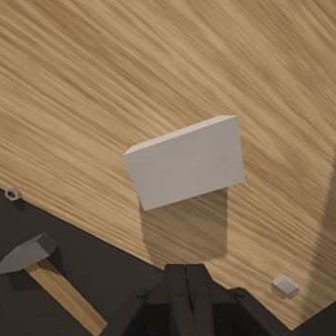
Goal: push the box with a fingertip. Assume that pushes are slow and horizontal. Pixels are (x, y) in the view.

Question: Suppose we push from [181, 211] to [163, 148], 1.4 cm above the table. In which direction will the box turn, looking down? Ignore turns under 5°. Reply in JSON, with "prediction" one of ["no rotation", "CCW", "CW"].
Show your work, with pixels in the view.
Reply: In the view, it goes mostly up.
The center of mass is at [182, 162].
The push's line passes left of the center of mass.
Pushing up, left of the center of mass, turns it clockwise.
Answer: {"prediction": "CW"}
